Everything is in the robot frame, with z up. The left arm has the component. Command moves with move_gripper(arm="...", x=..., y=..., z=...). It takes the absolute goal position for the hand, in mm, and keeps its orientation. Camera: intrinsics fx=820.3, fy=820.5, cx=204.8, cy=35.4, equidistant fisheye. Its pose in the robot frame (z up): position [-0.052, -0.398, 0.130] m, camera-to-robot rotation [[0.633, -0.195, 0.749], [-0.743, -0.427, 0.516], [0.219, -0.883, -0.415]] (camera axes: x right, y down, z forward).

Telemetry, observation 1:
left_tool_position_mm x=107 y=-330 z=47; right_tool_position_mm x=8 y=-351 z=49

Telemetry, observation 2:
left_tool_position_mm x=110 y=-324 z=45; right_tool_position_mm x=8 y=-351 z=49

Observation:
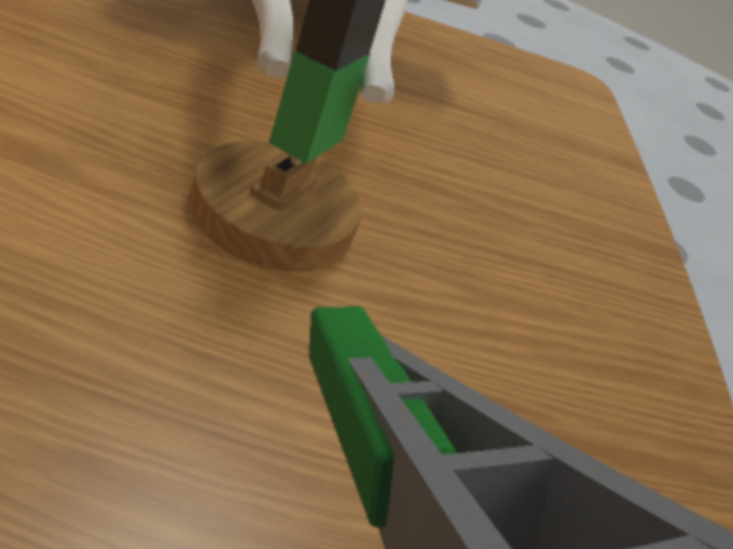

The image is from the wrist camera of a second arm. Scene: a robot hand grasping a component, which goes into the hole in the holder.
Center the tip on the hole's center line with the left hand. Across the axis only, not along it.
move_gripper(arm="left", x=112, y=-321, z=45)
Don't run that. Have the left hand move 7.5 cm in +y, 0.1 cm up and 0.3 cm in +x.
move_gripper(arm="left", x=113, y=-249, z=46)
